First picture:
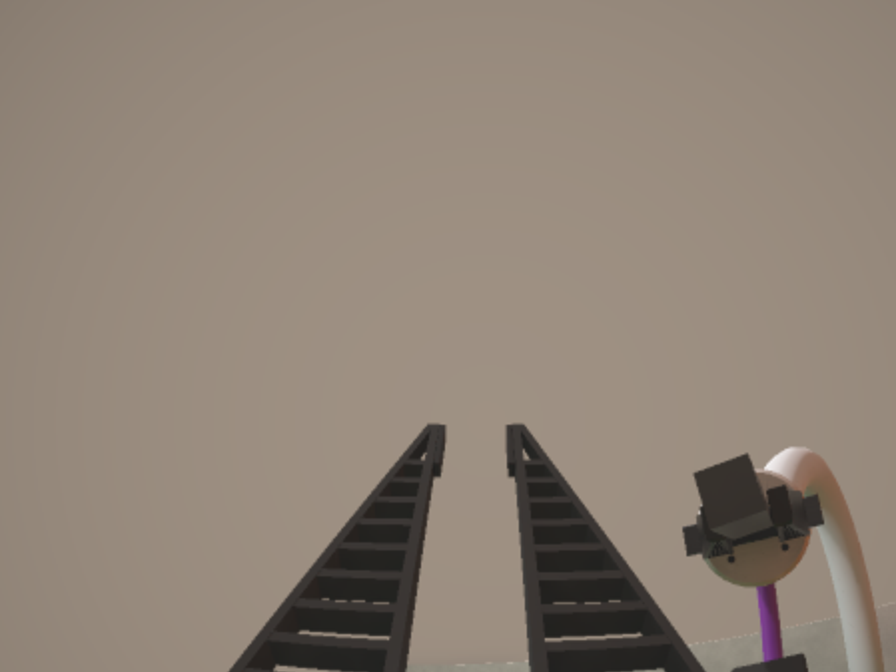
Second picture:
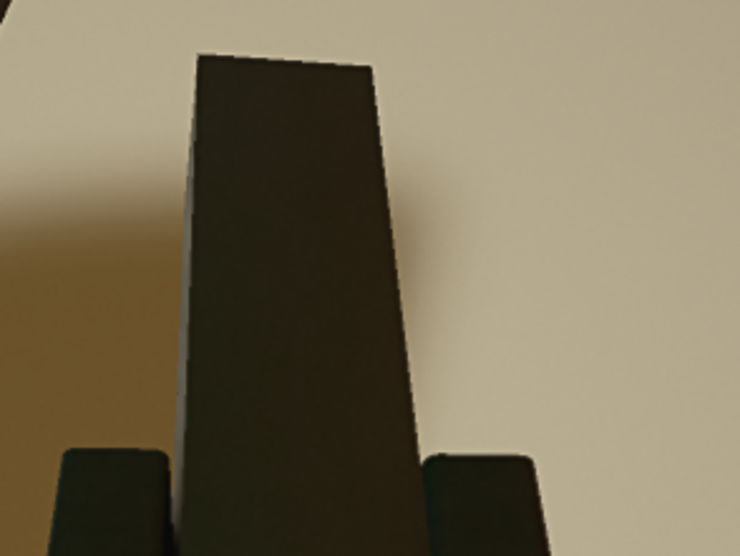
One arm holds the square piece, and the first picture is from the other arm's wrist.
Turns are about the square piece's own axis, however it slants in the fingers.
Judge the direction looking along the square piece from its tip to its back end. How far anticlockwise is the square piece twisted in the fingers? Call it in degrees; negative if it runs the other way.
6
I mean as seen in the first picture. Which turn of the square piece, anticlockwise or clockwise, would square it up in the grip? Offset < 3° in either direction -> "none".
Clockwise
